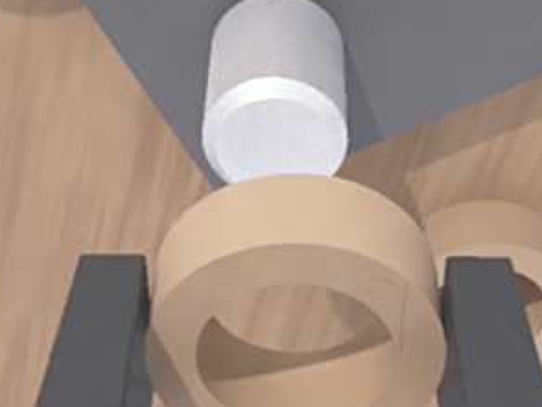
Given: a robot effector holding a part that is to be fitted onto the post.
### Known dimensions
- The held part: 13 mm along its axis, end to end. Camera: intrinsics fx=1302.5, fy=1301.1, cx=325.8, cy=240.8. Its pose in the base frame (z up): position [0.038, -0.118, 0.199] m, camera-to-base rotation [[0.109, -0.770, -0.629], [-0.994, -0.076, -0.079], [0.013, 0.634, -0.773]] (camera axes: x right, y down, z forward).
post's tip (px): (274, 147)
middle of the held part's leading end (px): (296, 285)
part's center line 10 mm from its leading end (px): (295, 339)
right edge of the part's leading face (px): (436, 287)
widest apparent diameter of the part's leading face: 282 px
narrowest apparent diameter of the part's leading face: 211 px
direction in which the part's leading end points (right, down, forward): [-0.01, -0.63, 0.77]
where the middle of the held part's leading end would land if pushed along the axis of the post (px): (297, 118)

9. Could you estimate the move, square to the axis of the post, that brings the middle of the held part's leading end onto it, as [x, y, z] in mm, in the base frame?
[-5.5, 2.9, 0.0]

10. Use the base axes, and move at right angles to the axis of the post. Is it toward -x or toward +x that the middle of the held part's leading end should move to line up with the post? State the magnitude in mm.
-x, 5.5 mm

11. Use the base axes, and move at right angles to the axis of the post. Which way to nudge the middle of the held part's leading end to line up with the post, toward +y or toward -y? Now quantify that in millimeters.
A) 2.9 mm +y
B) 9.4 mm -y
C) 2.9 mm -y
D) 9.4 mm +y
A

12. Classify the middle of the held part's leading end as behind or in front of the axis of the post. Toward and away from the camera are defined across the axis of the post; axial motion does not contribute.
in front
